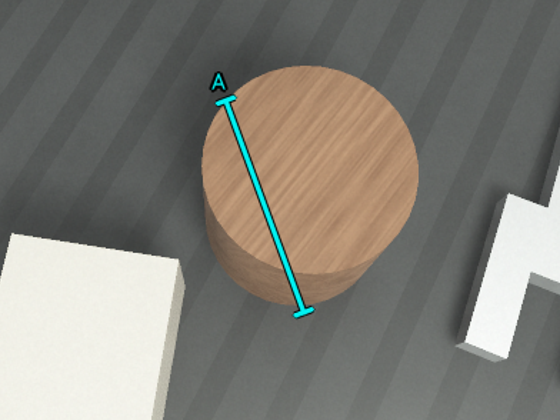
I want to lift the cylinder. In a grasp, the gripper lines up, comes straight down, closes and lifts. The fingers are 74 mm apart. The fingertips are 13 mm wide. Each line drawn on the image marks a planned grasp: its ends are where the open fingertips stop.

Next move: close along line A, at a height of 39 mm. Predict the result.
It's held firmly, and lifts cleanly.
